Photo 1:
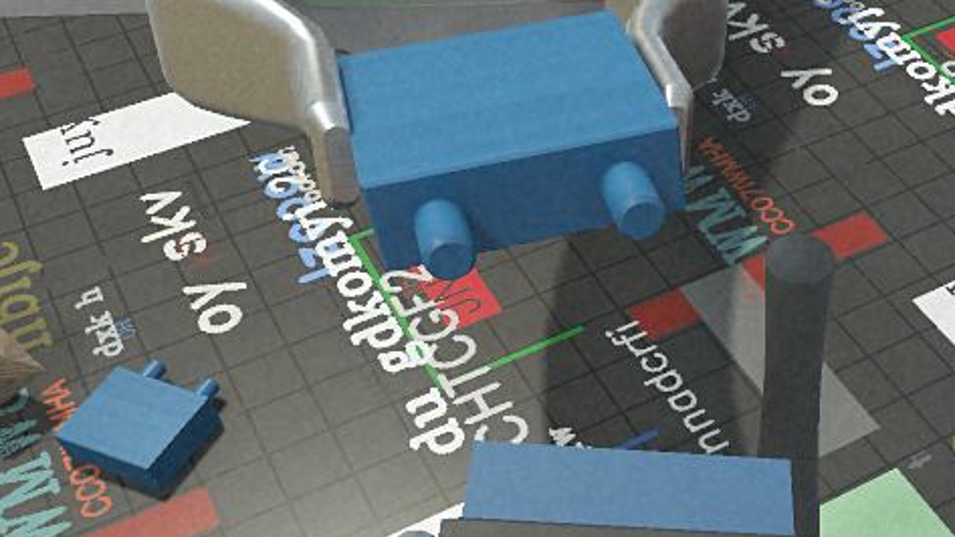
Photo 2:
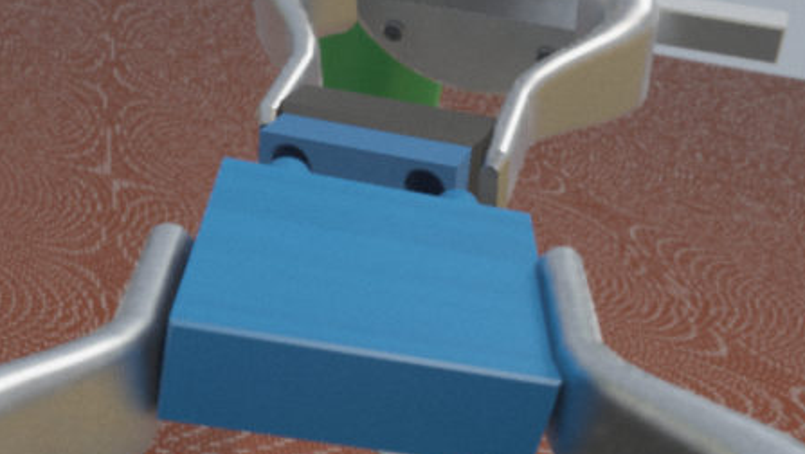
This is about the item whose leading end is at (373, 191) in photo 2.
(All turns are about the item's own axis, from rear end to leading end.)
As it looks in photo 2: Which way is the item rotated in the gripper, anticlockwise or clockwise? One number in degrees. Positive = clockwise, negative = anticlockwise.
8
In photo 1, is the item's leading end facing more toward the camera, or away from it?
toward
